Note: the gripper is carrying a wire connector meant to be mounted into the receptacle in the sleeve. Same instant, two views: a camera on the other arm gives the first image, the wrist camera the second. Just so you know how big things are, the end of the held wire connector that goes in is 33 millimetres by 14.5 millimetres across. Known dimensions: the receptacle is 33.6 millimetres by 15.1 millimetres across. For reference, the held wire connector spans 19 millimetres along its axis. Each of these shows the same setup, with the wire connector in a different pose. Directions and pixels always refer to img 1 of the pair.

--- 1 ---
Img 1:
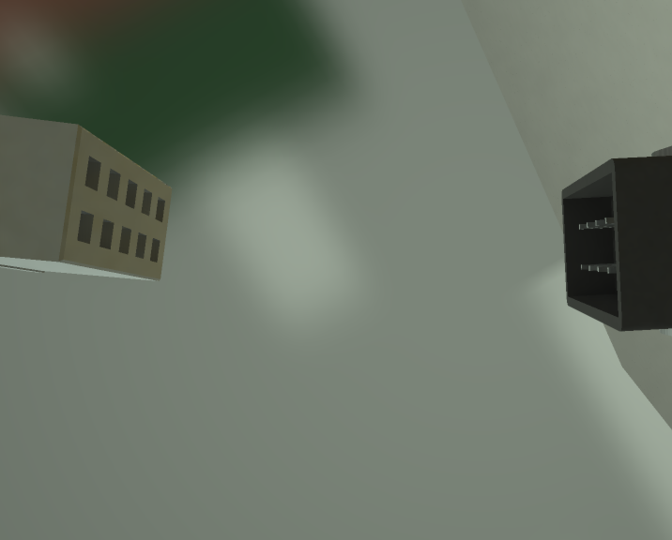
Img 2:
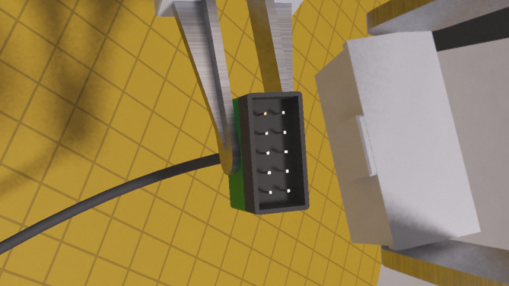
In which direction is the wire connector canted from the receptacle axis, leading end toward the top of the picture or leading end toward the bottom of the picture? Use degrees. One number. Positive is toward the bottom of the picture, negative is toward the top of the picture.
9
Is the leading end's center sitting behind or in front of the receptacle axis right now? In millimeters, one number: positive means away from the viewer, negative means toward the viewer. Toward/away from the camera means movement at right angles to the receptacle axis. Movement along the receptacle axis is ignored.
1
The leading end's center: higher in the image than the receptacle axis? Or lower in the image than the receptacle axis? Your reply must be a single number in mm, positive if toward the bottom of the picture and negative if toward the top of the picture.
-7
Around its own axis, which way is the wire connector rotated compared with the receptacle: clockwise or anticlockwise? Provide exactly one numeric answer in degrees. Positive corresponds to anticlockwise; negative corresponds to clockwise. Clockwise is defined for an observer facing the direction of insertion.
6
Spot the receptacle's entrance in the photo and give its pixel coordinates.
(585, 246)
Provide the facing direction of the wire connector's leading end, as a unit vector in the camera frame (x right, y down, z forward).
[0.98, 0.10, 0.16]

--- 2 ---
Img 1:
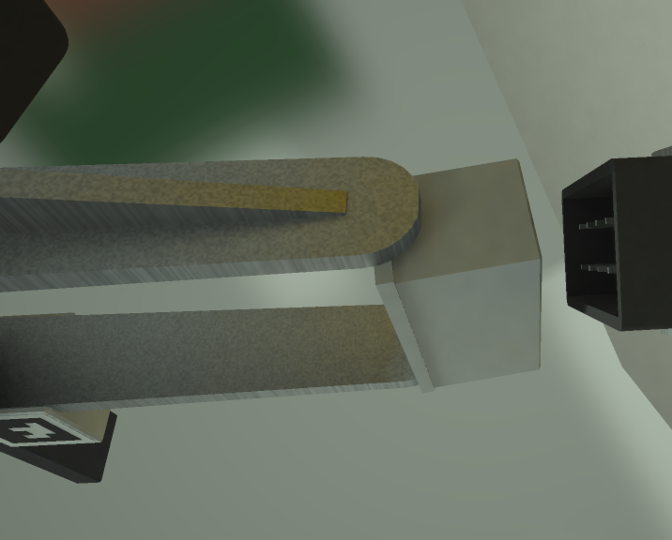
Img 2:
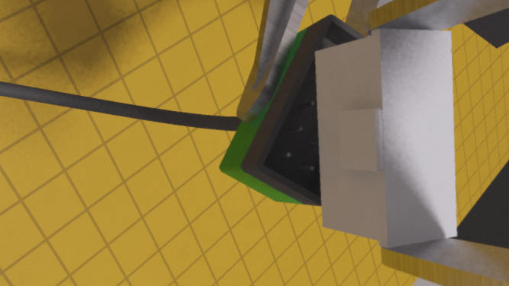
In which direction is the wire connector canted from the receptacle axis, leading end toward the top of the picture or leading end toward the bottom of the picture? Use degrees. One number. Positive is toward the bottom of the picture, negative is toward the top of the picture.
-7
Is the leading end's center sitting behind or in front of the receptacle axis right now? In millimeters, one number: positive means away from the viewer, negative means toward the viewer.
5
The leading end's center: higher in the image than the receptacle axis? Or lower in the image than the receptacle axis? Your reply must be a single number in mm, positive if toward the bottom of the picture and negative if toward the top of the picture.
4
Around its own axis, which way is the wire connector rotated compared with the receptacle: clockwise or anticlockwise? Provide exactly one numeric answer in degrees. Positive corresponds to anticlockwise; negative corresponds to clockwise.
32
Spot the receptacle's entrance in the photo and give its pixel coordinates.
(585, 246)
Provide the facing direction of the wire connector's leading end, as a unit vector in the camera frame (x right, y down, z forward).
[0.99, -0.17, 0.01]

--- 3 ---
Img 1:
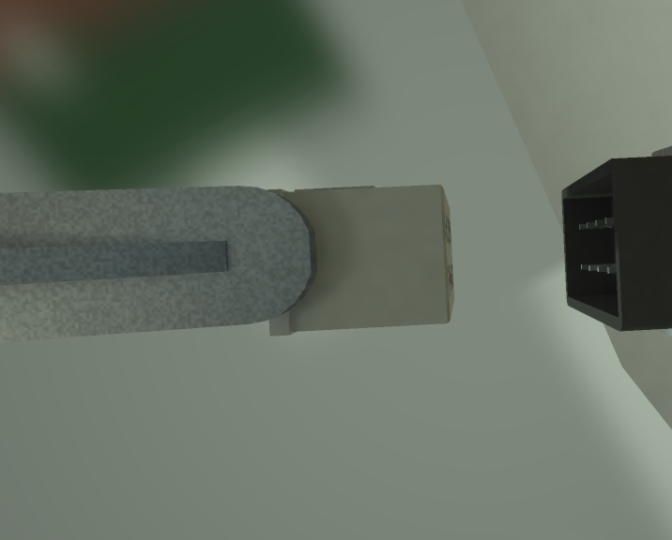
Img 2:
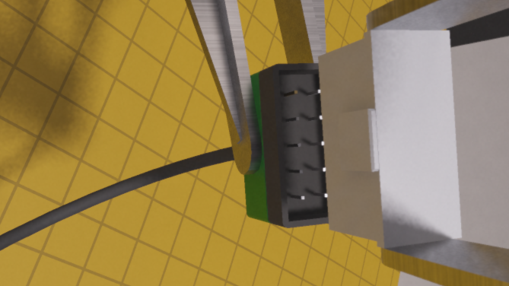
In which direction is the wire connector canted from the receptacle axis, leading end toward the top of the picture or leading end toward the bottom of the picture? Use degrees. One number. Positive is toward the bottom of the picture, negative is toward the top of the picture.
0
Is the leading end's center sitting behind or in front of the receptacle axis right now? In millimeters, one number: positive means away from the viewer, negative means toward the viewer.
0
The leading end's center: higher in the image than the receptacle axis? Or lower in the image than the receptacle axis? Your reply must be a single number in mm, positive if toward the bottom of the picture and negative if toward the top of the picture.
0
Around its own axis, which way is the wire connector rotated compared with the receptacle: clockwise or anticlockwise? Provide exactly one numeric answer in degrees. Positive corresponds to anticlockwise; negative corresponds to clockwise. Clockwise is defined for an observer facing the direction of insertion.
0
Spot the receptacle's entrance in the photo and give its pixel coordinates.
(585, 246)
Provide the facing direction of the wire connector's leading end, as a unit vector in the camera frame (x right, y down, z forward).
[1.00, -0.05, 0.02]
